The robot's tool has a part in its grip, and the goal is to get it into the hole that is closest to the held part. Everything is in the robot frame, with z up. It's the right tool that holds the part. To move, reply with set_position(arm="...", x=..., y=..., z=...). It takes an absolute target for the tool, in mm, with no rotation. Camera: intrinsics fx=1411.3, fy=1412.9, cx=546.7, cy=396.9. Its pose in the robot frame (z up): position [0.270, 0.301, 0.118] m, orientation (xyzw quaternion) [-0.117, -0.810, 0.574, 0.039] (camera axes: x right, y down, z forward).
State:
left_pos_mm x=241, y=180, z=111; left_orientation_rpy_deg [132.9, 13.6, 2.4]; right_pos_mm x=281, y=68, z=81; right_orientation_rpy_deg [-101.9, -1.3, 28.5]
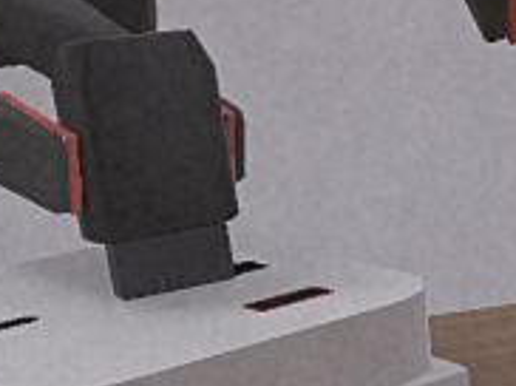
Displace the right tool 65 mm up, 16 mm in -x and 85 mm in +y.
set_position(arm="right", x=265, y=153, z=146)
